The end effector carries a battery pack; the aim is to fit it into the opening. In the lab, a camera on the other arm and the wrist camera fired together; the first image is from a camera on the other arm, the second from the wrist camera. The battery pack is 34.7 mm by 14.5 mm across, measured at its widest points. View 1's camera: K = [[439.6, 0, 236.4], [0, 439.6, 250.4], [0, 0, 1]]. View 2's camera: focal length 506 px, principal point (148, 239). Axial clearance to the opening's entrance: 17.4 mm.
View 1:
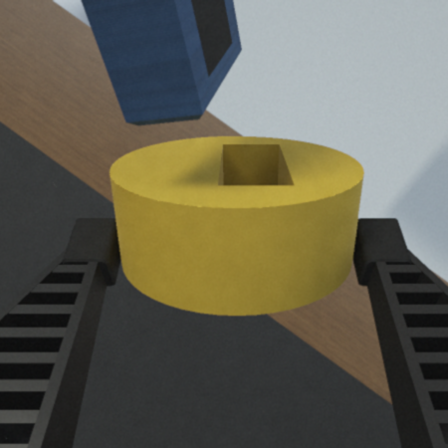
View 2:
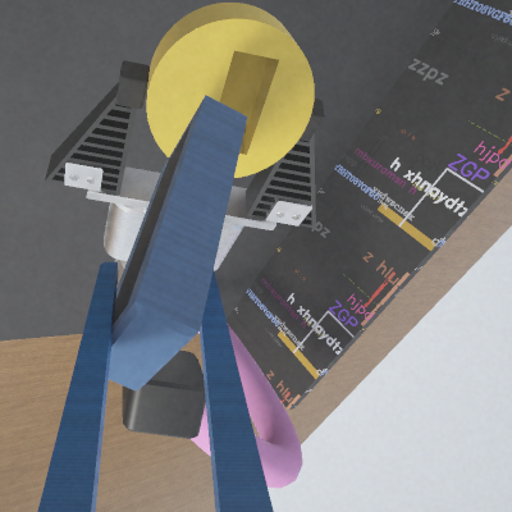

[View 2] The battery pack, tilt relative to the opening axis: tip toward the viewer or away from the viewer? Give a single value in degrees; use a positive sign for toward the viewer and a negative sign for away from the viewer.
+6
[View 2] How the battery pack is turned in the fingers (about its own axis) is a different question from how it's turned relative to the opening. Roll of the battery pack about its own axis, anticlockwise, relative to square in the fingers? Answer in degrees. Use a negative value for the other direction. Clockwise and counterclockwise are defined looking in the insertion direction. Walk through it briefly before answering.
Across its tip, its midline runs from (186, 135) to (217, 151)
Square in the fingers, that would run from (184, 140) to (219, 145)
So it's rolled about 23° clockwise
Final answer: -23
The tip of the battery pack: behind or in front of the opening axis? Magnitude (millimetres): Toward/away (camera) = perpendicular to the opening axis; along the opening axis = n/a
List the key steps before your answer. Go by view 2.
View 2: tip at (202, 143), opening at (241, 106)
View 1: tip at (192, 88), opening at (253, 161)
Let g be the gap along the axis, d the offset away from view 2's camera, and s the offset to the right in view 2
s ≈ -15.3 mm
In view 2 it looks 7.1 mm out along the axis: 0.4 g + 0.91 d + 0.09 s = 7.1
In view 1 it looks 14.5 mm out along the axis: 0.96 g - 0.23 d + 0.13 s = 14.5
Solving: g = 17.6 mm, d = 1.6 mm
Final answer: behind, 1.6 mm
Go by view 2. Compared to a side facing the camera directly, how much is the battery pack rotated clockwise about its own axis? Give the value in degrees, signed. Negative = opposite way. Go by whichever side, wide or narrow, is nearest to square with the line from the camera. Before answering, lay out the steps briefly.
Across its tip, its midline runs from (186, 135) to (217, 151)
Square to the camera, that would run from (185, 138) to (219, 148)
So it's rolled about 12° clockwise
Final answer: +12
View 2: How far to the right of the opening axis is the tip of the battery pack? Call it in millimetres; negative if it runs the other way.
-15.3
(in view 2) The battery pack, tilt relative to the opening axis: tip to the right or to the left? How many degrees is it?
right, 15°
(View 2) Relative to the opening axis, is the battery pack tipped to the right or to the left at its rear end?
left
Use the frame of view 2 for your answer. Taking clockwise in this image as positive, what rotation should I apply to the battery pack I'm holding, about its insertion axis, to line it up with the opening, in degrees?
-13°
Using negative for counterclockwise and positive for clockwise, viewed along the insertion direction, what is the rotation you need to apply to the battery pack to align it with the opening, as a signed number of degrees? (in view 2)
-13°
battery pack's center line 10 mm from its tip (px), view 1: (179, 36)
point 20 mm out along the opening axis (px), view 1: (254, 71)
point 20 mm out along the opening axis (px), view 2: (248, 130)
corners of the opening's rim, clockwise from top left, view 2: (234, 50), (279, 59), (246, 154), (206, 147)
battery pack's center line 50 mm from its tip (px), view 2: (168, 252)
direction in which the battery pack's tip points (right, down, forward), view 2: [0.25, -0.71, 0.66]
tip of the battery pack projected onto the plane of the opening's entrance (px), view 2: (199, 121)
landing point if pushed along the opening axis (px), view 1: (196, 172)
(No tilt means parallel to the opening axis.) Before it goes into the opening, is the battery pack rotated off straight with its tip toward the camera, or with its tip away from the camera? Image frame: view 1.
It's rotated with its tip away from the camera.
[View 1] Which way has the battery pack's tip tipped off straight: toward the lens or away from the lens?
Away from the lens, by 12°.
